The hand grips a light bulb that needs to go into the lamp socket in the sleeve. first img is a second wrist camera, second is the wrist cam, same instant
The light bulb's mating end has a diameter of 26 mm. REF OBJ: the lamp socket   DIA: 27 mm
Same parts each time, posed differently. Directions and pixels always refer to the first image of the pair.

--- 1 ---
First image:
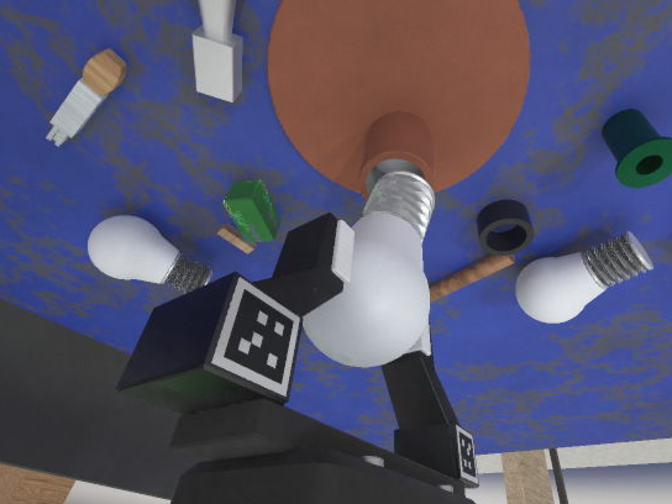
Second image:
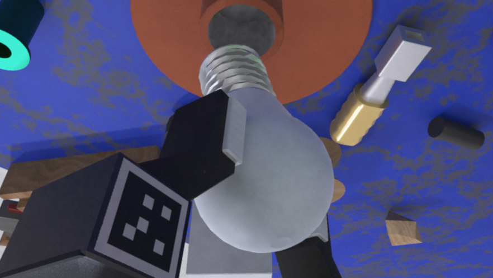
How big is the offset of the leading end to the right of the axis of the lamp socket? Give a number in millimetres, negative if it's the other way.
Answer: 4.1
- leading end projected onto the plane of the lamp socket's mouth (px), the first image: (405, 174)
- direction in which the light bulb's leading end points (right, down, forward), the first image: [0.30, -0.76, 0.57]
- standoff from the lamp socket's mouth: 14.2 mm

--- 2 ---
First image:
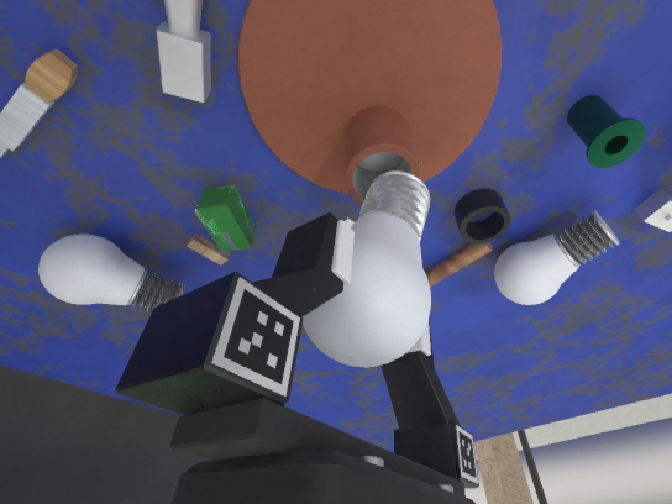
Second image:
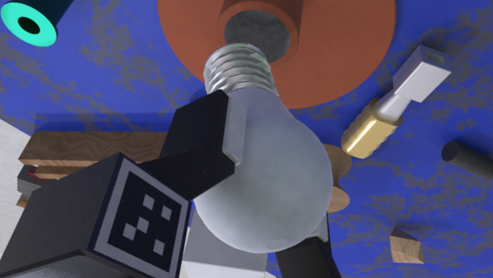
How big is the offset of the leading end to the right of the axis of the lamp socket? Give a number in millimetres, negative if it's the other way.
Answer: 6.4
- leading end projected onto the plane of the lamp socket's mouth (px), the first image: (396, 173)
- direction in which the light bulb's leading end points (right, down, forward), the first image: [0.26, -0.76, 0.59]
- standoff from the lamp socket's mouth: 15.3 mm

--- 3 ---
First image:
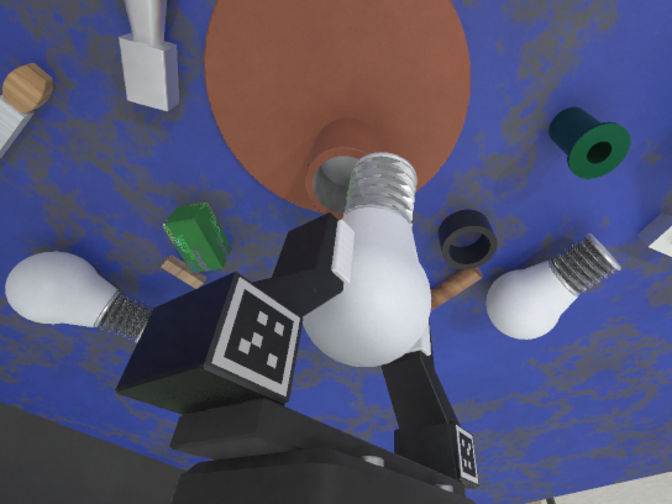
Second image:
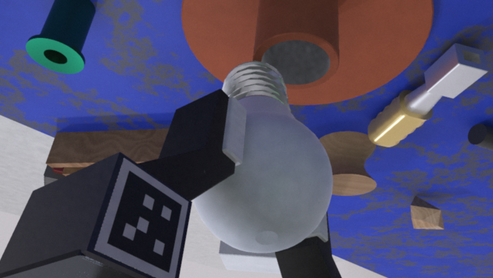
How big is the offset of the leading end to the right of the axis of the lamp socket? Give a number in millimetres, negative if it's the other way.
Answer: 15.8
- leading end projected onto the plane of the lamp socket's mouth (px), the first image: (384, 167)
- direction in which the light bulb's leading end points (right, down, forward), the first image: [0.14, -0.88, 0.45]
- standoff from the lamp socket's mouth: 6.2 mm

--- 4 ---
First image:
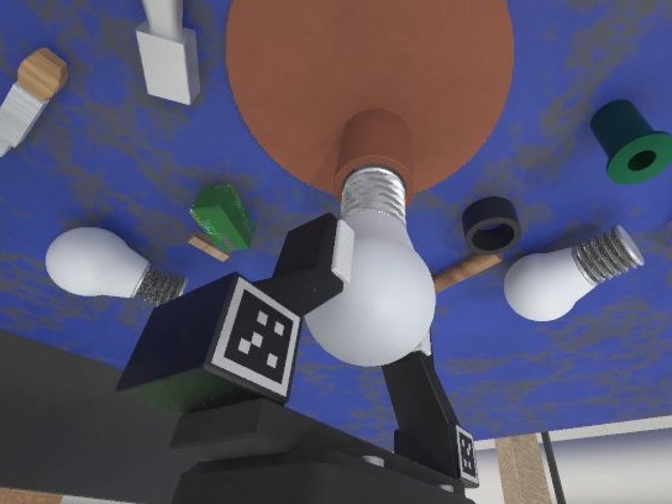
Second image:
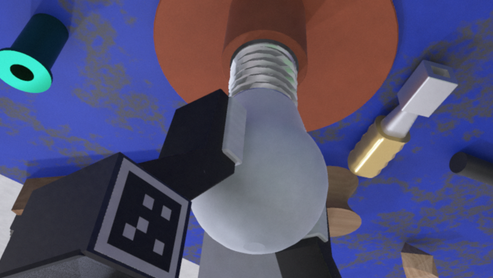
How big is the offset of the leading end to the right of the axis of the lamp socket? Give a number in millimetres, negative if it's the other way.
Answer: 0.0
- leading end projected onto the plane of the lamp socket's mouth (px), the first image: (374, 191)
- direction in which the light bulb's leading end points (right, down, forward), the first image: [0.04, -0.79, 0.62]
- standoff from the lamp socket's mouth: 0.2 mm

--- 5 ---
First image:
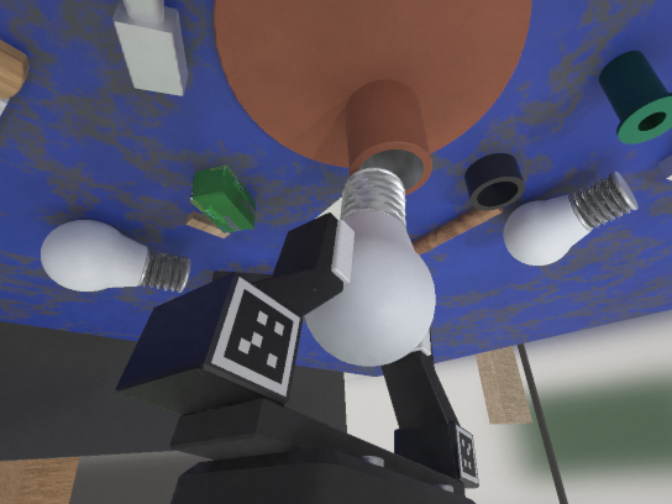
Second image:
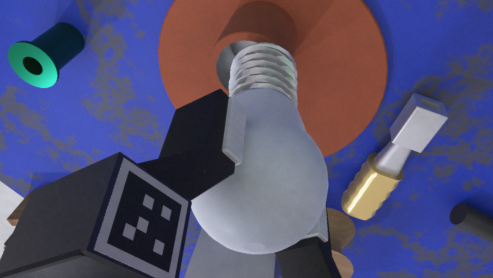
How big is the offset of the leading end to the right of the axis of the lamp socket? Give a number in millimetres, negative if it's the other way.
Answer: -7.8
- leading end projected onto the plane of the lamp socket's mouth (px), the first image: (373, 182)
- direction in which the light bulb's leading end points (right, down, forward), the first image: [0.04, -0.79, 0.62]
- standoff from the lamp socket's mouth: 4.5 mm

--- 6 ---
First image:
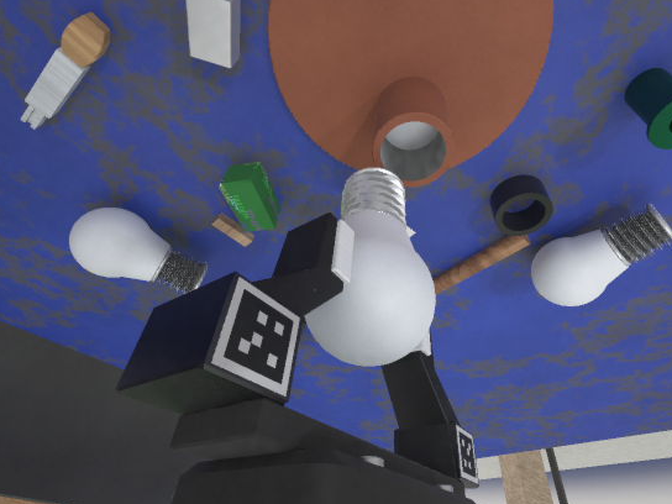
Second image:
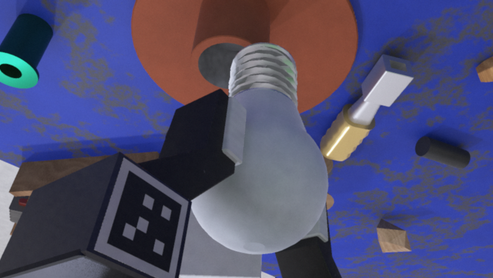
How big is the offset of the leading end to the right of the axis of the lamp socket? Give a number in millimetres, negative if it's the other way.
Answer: -16.0
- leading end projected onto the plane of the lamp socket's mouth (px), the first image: (375, 175)
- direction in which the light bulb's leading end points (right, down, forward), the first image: [0.04, -0.79, 0.62]
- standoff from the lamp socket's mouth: 11.5 mm
